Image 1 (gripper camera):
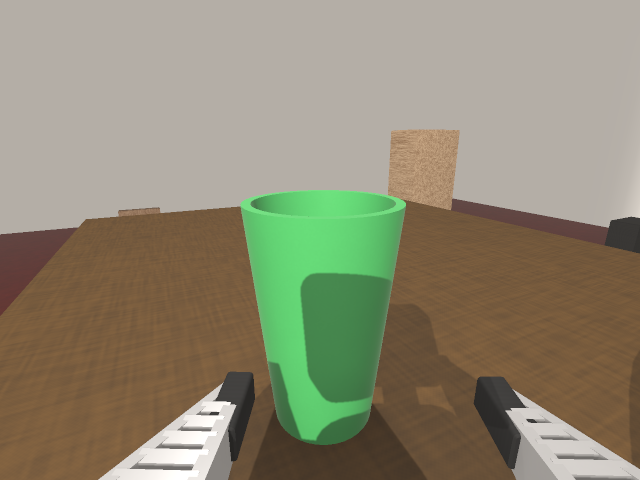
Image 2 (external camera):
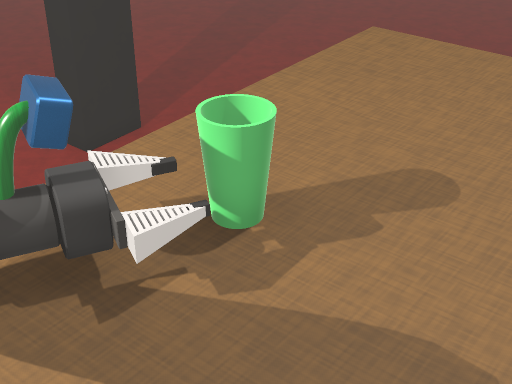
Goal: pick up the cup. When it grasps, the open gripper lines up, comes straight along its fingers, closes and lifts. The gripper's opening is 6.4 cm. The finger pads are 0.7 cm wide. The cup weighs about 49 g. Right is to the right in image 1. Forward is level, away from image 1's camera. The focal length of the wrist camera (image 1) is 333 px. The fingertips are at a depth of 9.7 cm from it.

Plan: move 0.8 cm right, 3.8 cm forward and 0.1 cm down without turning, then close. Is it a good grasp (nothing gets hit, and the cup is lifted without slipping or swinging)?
No
